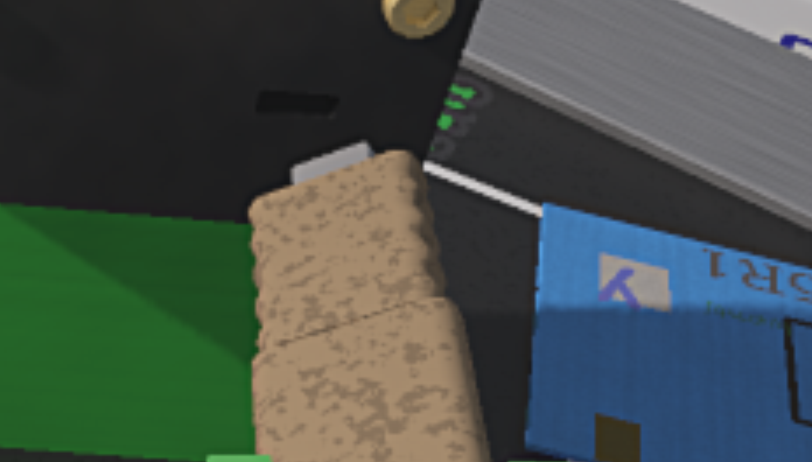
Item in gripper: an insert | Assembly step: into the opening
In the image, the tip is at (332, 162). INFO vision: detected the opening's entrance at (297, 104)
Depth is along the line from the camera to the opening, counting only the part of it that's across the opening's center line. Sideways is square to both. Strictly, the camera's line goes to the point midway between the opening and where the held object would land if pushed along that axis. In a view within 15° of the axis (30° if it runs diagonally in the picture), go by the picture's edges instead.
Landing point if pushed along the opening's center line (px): (310, 88)
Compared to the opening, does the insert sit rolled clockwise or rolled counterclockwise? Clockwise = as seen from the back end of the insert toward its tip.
Counterclockwise
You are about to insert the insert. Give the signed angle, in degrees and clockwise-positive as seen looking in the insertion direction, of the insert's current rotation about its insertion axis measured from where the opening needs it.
-34°
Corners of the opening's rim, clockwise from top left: (260, 89), (341, 96), (334, 119), (253, 113)
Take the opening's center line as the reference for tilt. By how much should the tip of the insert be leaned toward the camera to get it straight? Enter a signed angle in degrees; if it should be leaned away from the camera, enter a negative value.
3°
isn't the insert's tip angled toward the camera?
no
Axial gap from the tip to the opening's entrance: 11.4 mm
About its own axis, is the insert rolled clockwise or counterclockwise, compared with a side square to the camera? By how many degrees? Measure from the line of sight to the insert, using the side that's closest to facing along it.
Counterclockwise, 14 deg
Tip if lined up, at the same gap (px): (318, 178)
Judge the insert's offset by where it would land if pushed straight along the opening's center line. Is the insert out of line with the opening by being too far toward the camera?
Yes
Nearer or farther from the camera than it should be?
nearer
